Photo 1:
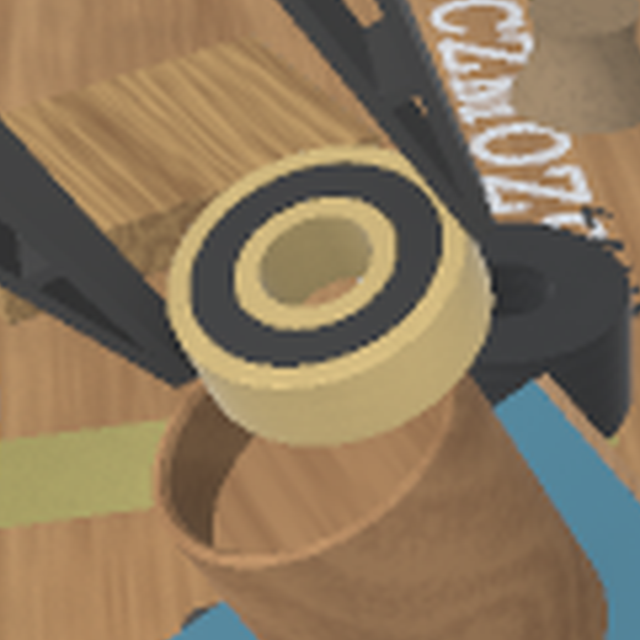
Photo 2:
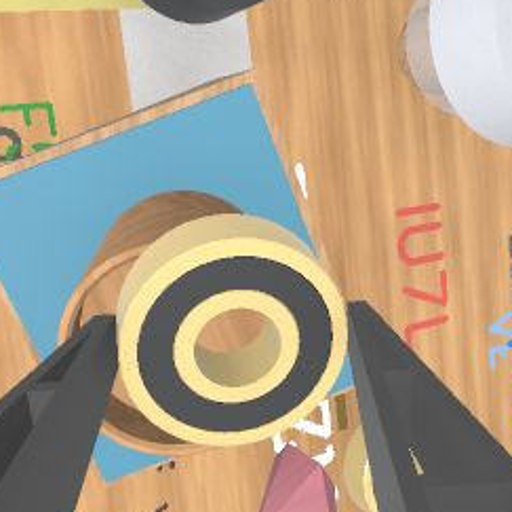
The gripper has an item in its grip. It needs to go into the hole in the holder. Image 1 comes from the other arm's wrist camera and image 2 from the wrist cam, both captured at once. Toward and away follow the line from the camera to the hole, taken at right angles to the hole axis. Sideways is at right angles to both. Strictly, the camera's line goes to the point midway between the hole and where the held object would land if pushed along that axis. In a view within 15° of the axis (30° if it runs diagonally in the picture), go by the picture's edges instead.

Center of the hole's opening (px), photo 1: [302, 426]
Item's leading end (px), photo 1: [346, 322]
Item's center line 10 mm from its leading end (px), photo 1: [320, 270]
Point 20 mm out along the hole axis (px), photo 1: [221, 318]
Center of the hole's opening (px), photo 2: [175, 353]
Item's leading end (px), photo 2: [226, 316]
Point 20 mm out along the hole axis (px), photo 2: [169, 403]
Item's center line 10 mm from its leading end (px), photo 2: [236, 343]
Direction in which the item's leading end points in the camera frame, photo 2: [-0.26, -0.38, 0.89]
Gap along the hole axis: 5.2 mm
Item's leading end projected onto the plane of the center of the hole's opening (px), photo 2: [226, 306]
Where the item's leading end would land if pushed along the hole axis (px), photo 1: [365, 350]
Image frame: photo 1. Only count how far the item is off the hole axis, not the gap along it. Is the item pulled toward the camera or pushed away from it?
pushed
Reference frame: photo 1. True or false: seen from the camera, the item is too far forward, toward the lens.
False
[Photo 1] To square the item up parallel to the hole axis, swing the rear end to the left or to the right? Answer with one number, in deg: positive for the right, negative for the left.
-5.0
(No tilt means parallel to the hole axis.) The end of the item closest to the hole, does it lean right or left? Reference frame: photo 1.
It leans left.
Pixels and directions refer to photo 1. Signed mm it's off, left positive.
-11.4 mm
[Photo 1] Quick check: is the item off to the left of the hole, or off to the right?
It's off to the right.
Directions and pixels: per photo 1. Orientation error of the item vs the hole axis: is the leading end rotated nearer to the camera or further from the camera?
Further
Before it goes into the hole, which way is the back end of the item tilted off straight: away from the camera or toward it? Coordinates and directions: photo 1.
The back end is tilted 8.6° toward the camera.
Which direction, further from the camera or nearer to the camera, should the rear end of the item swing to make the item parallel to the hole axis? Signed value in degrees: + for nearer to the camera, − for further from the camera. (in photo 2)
5.8
